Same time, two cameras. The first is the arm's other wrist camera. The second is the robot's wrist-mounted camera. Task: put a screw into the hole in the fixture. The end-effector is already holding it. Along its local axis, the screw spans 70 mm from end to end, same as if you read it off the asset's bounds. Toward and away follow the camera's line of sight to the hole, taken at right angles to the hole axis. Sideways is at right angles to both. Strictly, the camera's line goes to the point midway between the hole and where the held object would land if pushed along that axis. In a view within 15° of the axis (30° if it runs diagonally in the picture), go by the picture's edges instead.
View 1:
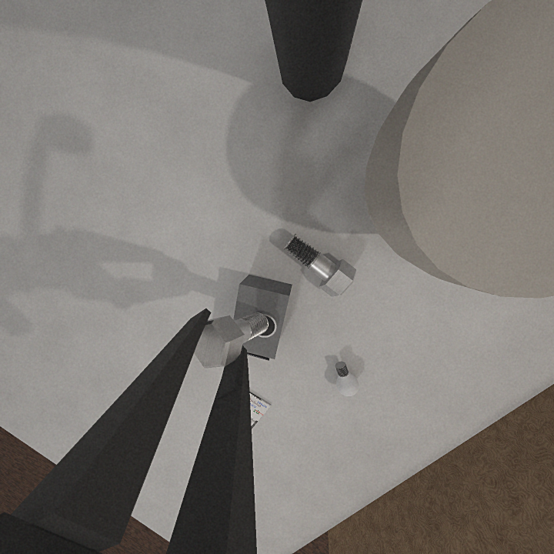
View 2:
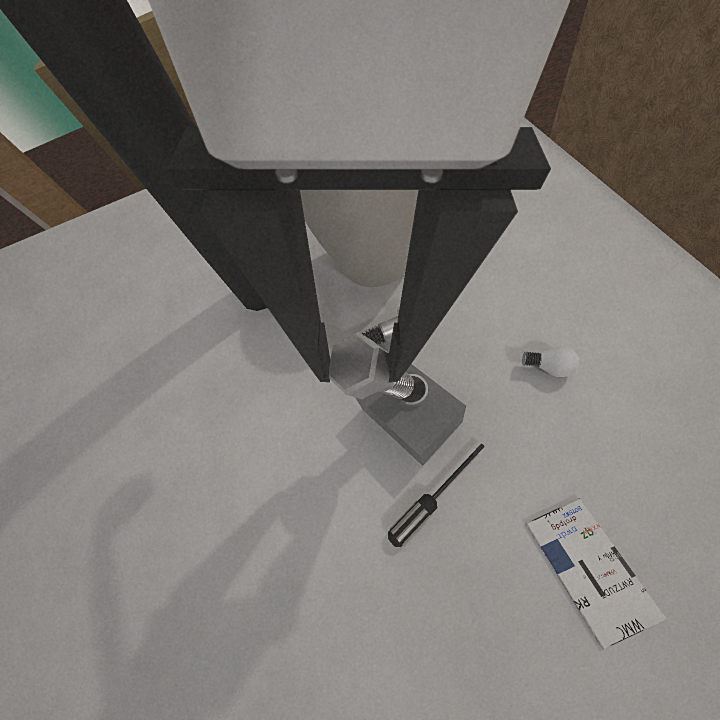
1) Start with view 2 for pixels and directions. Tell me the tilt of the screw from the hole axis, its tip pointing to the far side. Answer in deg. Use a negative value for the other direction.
8
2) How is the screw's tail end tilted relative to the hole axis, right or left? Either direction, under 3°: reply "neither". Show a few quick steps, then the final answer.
Tip at x=401, y=385
50 mm back along its center line: x=367, y=369
If it were straight, that would be at x=393, y=352
The difference has a component of 29.0 px left
At about 1.68 px/mm, that's 29.0 / 1.68 = 17.3 mm
Its tail end leans asin(17.3 / 50) = 20° that way, so its tip points right
Answer: Left
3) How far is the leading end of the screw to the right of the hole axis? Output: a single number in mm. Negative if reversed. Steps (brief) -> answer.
Tip at x=401, y=385, hole at x=411, y=388
Gap along the axis ≈ 5.6 mm
Pushed straight in, it lands at x=402, y=388
Its miss has a component of 8.2 px left
Scale that way ≈ 1.36 px/mm
Offset = 8.2 / 1.36 = 6.0 mm
Answer: -6.0
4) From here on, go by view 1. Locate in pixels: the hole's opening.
x=263, y=325
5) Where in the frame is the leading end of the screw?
x=259, y=322
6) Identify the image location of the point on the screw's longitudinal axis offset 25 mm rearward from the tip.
x=244, y=329
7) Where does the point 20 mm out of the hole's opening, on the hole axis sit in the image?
x=259, y=335
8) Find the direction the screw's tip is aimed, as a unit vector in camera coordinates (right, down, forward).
[0.44, -0.07, 0.90]
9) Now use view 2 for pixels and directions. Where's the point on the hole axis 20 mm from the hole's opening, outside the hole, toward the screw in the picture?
x=409, y=377
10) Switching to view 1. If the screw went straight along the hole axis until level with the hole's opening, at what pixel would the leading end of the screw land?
x=260, y=320
